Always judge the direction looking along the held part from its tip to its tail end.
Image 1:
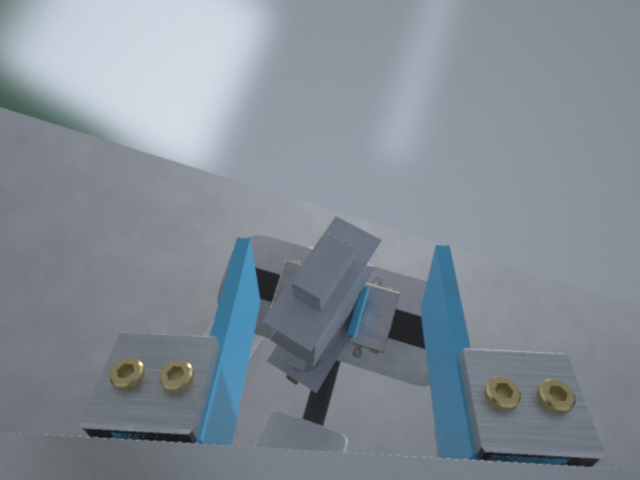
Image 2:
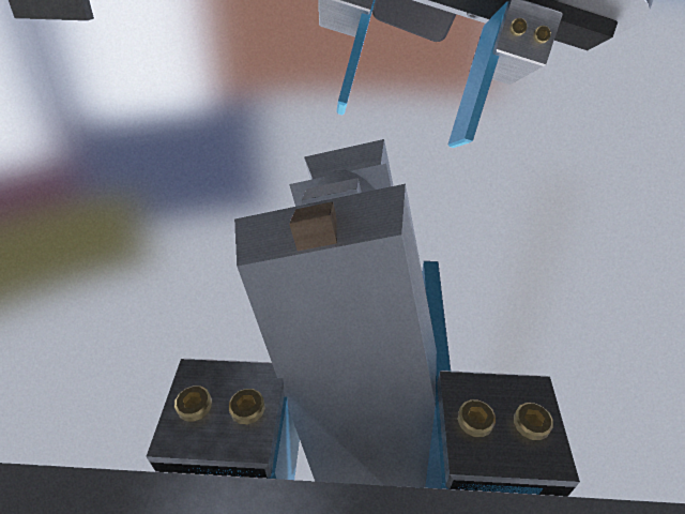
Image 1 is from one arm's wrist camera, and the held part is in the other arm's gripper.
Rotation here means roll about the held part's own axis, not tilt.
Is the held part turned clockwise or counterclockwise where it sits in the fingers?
clockwise
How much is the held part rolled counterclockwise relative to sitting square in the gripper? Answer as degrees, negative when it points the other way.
-14
